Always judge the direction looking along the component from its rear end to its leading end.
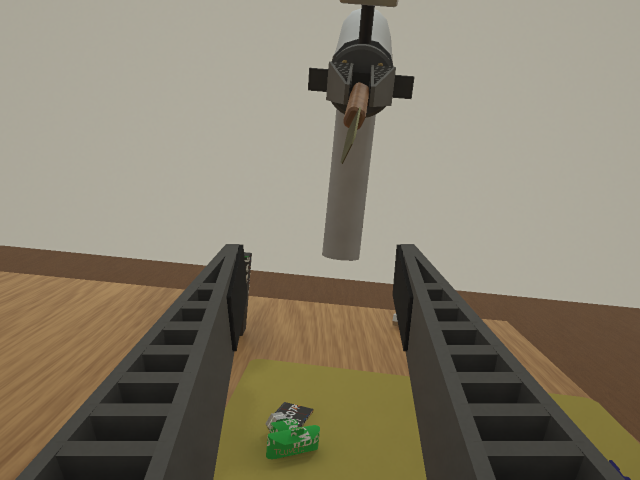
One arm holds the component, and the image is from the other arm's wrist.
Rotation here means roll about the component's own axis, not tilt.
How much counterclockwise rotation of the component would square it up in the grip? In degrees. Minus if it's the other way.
-20.5

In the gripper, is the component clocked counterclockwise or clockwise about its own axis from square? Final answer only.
Counterclockwise
